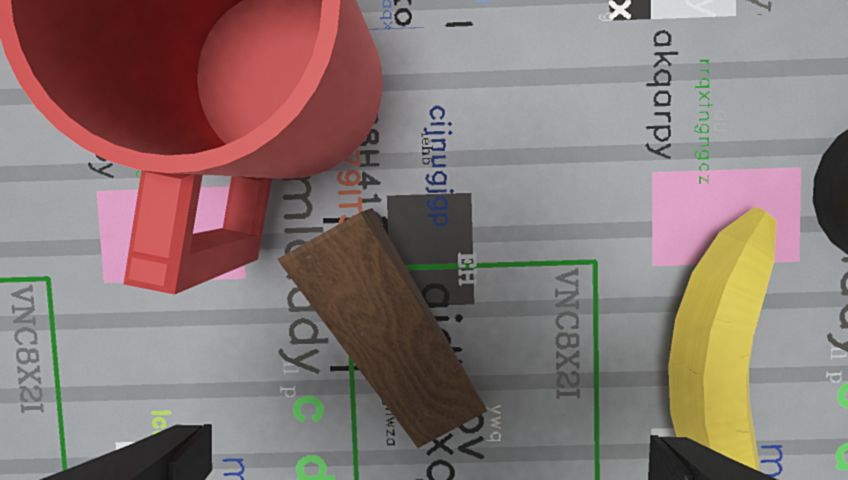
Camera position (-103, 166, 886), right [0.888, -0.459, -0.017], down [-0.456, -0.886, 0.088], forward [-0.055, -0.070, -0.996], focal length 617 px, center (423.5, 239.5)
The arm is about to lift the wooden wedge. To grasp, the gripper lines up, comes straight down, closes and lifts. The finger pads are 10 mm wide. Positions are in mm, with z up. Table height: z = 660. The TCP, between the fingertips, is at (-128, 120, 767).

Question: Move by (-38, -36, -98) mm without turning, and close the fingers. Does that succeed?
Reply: No.

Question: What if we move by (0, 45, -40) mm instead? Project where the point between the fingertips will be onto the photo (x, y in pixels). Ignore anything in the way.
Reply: (351, 237)

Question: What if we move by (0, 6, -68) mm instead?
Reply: (422, 341)

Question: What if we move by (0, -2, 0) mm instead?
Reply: (432, 459)
